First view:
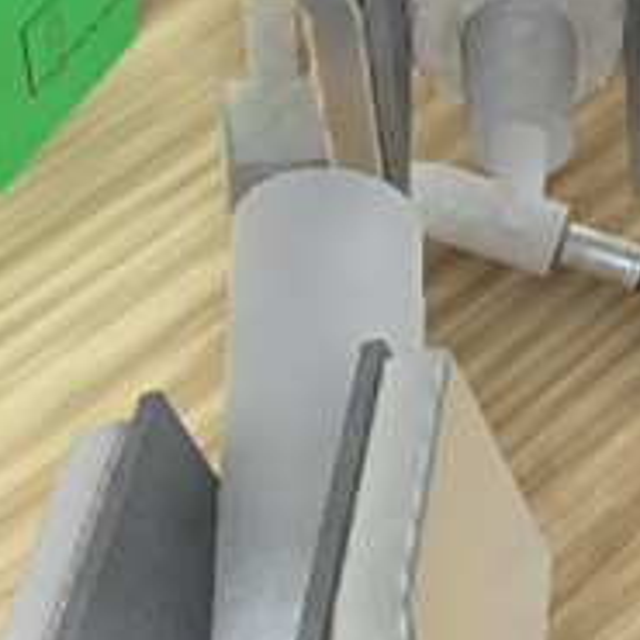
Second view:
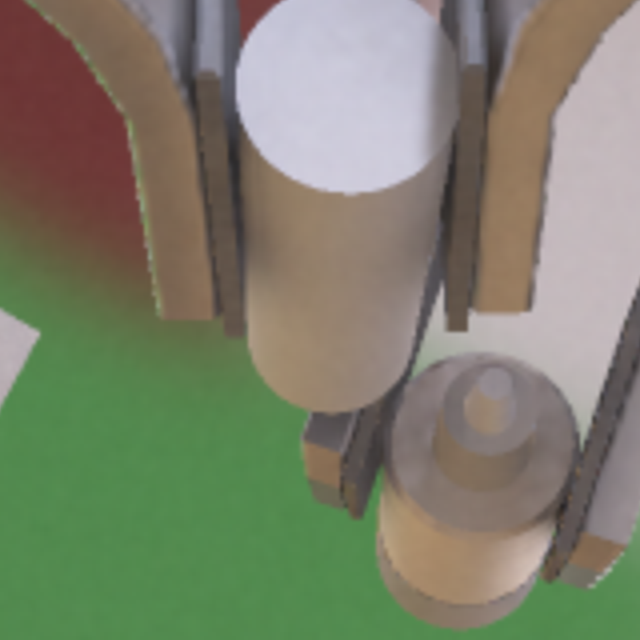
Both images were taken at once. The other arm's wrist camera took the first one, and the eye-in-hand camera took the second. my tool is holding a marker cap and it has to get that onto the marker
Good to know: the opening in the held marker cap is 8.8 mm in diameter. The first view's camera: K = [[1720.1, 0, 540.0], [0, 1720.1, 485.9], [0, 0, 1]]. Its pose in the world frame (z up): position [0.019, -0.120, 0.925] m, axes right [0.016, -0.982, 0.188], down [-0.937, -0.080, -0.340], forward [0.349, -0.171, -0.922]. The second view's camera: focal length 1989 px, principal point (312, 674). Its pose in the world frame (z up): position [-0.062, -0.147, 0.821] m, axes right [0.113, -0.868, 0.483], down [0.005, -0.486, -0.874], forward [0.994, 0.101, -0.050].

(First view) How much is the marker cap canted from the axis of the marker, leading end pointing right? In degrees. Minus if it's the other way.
-2

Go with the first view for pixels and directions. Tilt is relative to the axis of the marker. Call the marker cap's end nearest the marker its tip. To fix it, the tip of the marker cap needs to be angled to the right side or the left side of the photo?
It needs to be angled to the right side.

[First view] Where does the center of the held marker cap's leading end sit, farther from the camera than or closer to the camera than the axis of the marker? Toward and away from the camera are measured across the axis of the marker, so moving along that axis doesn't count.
farther

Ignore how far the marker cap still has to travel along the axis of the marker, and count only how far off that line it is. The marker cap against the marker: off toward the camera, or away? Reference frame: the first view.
away

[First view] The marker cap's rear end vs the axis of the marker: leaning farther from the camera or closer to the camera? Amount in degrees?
1° closer

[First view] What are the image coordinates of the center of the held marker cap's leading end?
(327, 227)

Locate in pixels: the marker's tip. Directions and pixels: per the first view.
(520, 215)

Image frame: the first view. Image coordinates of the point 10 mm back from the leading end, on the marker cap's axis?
(325, 366)

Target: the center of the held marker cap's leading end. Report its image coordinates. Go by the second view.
(330, 334)

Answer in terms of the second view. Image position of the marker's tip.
(495, 383)

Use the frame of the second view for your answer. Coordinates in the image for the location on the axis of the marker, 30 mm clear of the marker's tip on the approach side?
(535, 201)

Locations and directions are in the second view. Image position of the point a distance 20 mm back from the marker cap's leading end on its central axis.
(339, 215)

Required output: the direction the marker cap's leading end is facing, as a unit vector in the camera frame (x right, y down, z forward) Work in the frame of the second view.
[-0.02, 0.17, 0.99]

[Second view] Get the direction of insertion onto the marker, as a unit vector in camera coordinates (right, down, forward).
[0.02, 0.17, 0.99]

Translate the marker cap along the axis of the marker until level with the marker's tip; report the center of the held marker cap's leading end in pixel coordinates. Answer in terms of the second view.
(330, 336)

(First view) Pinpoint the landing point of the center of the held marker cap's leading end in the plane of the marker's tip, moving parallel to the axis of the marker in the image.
(327, 222)

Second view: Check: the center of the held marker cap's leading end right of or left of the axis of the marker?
left

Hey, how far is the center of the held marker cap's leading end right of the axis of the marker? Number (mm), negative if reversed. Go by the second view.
-11.1
